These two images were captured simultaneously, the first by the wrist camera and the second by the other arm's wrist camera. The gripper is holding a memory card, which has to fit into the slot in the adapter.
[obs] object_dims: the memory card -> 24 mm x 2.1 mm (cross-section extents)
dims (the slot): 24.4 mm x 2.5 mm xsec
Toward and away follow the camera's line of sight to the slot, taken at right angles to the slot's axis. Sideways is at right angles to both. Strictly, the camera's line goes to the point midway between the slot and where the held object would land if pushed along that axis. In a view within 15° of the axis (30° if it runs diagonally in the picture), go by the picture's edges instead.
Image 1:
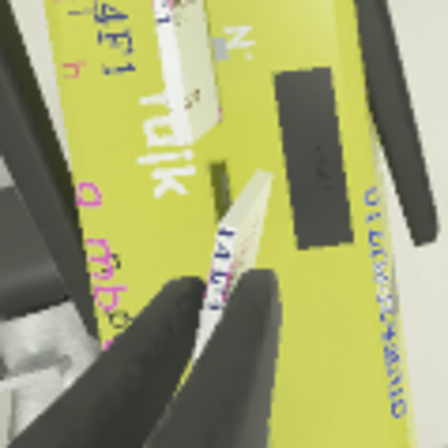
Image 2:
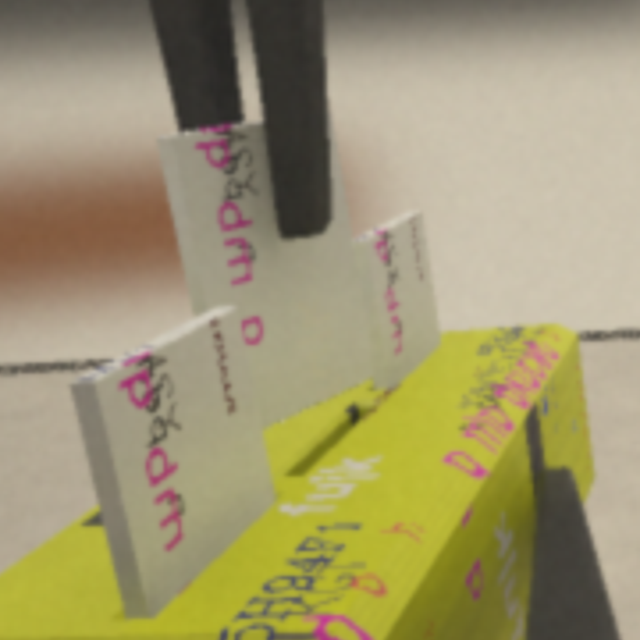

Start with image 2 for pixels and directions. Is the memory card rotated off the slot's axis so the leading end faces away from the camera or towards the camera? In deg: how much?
0°
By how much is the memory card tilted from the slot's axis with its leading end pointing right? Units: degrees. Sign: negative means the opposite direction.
0
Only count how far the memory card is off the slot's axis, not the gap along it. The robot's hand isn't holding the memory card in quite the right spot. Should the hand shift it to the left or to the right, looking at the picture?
It should shift it to the right.
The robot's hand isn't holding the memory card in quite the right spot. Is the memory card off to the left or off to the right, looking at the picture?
It's off to the left.
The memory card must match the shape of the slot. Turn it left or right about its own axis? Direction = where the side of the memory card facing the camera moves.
Right
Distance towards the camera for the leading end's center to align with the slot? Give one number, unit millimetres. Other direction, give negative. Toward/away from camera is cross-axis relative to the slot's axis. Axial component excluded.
1.7
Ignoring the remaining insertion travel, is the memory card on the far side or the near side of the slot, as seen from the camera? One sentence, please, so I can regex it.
It is on the far side.
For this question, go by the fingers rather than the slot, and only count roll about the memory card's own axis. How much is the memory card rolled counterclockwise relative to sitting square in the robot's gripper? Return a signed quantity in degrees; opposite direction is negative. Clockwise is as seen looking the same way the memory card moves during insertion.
-19
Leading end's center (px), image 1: (248, 256)
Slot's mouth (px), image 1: (229, 249)
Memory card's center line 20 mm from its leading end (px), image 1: (225, 299)
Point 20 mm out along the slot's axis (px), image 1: (204, 290)
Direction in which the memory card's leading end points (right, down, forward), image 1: [-0.02, -0.16, 0.99]
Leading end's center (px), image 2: (303, 407)
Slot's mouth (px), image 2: (331, 434)
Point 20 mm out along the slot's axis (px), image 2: (299, 261)
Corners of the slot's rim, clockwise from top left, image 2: (277, 475), (357, 402), (377, 401), (299, 474)
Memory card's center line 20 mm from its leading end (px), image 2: (271, 233)
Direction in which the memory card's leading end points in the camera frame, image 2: [0.12, 0.96, 0.25]
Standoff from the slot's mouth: 3.3 mm
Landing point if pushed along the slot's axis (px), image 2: (309, 434)
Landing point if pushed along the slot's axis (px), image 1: (251, 250)
